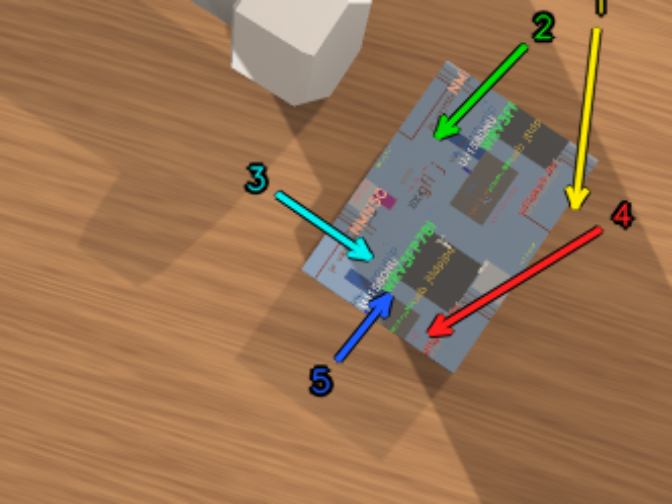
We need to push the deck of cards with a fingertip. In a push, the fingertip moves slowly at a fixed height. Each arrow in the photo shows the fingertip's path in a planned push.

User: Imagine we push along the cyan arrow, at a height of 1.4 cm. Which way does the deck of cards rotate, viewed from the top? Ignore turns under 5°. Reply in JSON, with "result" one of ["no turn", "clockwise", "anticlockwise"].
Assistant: {"result": "anticlockwise"}

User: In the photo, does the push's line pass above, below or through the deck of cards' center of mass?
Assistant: Below it

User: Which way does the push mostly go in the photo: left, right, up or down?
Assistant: right
